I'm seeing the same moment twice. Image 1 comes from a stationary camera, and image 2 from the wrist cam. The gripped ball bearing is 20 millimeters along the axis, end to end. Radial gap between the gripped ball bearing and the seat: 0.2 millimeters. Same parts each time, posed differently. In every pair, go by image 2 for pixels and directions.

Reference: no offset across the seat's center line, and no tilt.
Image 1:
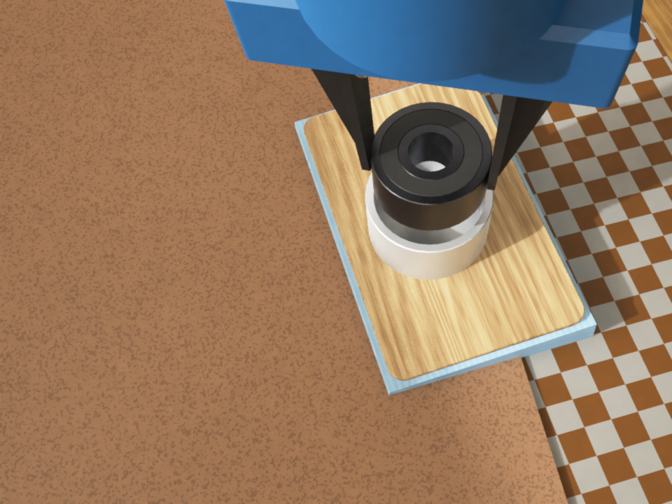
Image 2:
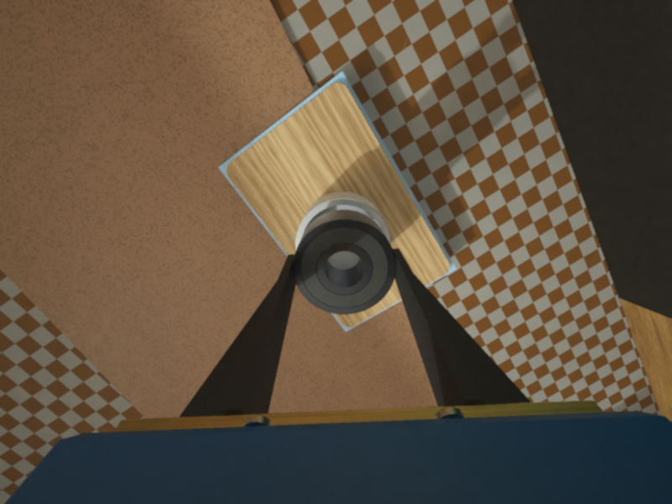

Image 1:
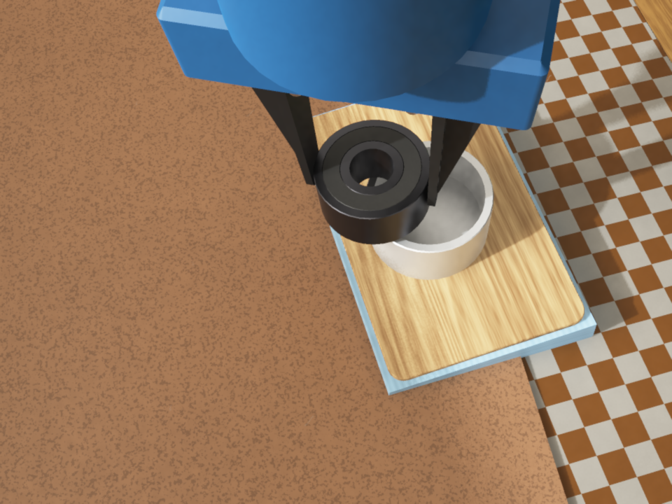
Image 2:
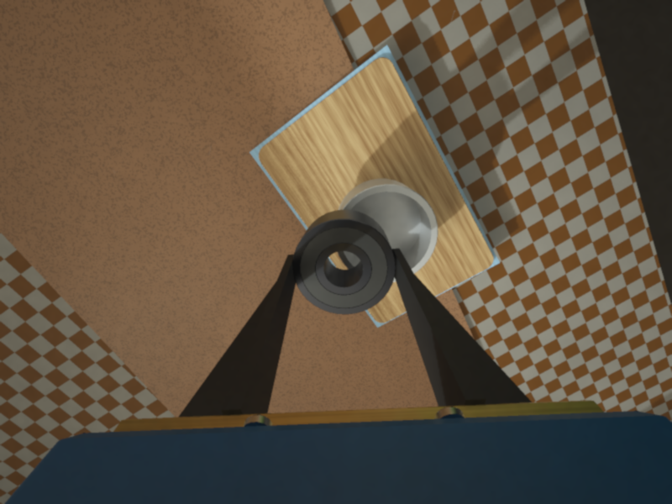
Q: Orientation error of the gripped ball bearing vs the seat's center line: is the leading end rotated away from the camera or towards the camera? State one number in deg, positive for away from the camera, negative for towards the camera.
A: 2
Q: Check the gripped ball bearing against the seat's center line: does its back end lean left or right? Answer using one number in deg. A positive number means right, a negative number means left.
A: -1
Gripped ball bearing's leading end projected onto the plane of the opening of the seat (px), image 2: [344, 251]

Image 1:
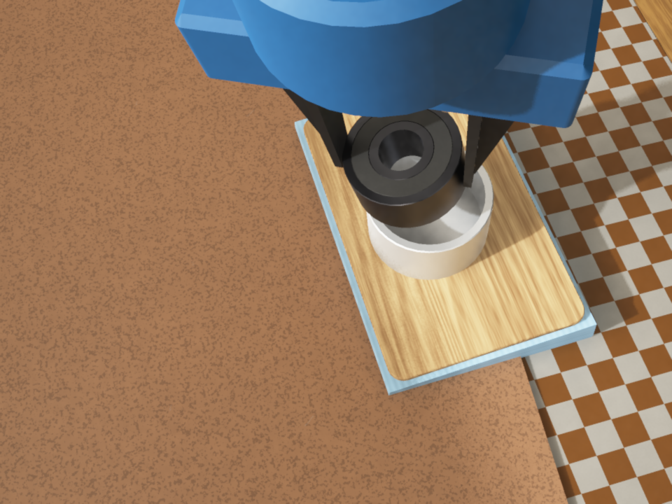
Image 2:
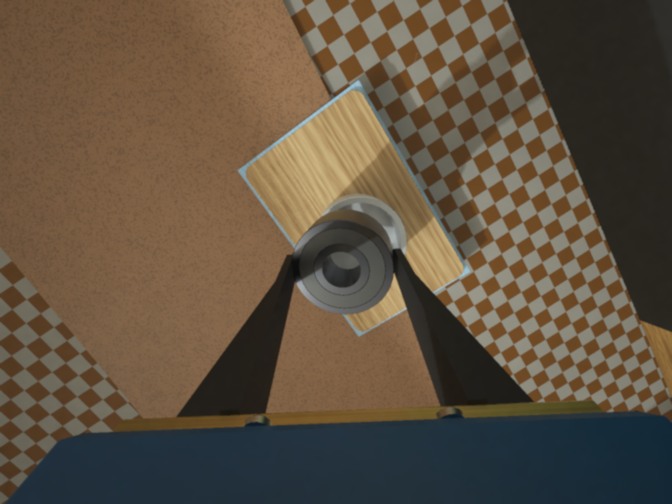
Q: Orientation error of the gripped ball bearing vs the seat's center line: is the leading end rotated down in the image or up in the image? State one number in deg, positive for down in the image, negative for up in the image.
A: -6
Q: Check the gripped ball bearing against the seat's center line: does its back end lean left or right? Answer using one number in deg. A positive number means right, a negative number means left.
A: -8
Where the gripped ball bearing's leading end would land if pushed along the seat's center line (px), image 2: [346, 246]

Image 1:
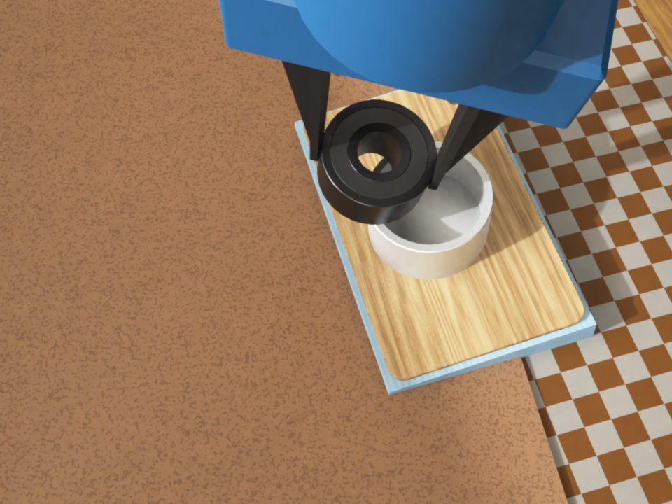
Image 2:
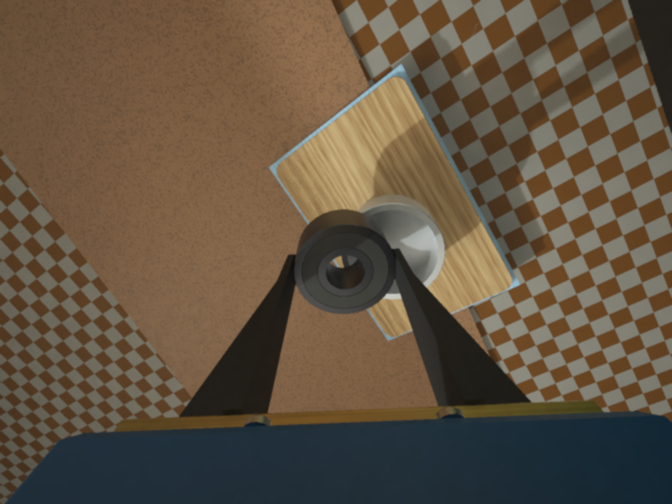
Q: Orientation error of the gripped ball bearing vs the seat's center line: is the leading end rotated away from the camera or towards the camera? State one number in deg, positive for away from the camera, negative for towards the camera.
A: -3
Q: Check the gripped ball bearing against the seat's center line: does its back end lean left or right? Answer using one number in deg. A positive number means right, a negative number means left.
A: 13
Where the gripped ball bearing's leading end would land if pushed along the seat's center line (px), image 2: [343, 248]

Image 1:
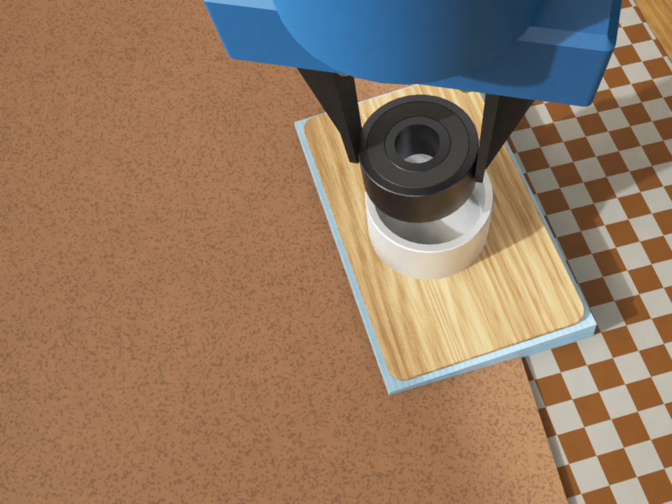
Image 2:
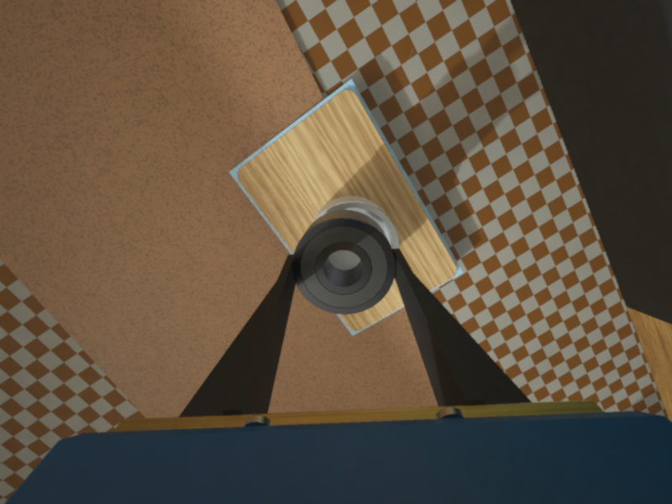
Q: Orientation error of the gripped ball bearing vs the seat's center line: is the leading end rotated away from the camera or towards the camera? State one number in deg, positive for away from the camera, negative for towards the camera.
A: 0
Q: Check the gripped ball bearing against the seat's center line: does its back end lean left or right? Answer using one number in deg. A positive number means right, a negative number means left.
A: -3
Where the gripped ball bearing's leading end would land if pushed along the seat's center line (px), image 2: [344, 246]
